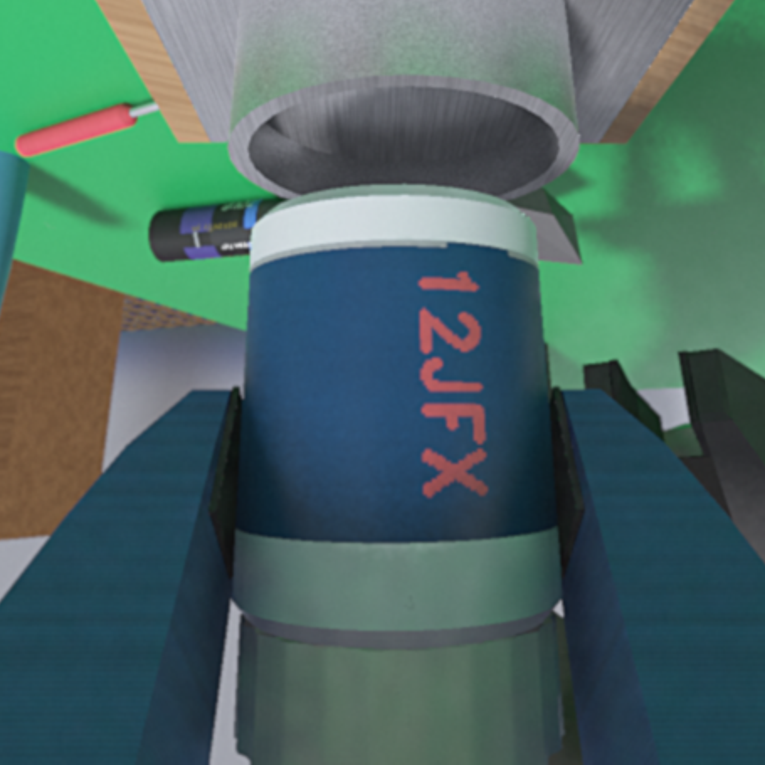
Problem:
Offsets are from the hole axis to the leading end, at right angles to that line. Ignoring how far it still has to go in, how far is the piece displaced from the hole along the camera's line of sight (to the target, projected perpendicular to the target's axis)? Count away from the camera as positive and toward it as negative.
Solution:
-5.1 mm

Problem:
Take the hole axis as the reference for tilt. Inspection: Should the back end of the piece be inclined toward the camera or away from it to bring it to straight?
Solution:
The back end should be inclined 3° toward the camera.

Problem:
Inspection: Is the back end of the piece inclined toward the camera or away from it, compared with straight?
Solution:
The back end is inclined 3° away from the camera.

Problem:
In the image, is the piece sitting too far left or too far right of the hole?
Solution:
Left

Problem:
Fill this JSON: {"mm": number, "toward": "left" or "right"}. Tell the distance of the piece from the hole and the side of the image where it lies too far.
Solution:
{"mm": 1.5, "toward": "left"}

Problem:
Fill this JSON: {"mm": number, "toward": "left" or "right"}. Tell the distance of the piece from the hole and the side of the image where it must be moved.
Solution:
{"mm": 1.5, "toward": "right"}
